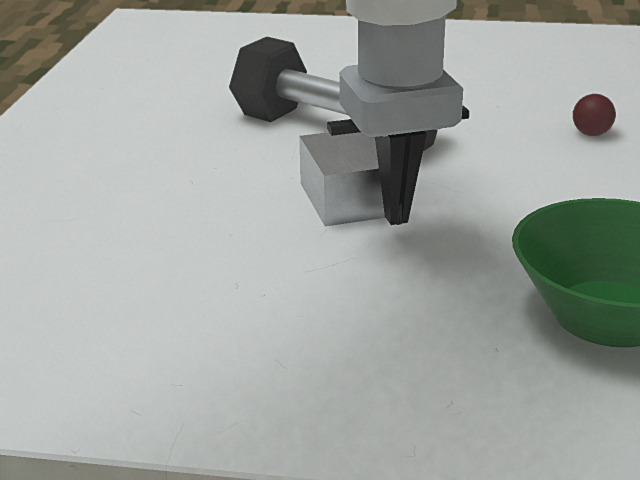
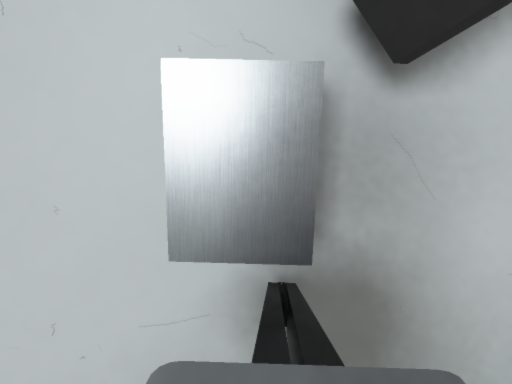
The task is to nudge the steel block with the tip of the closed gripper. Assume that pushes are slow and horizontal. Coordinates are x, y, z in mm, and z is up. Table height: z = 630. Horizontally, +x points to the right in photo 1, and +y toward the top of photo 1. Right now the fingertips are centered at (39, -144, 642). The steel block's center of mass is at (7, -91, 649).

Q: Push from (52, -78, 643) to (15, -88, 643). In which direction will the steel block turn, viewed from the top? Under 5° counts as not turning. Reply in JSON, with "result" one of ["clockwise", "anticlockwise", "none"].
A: {"result": "none"}
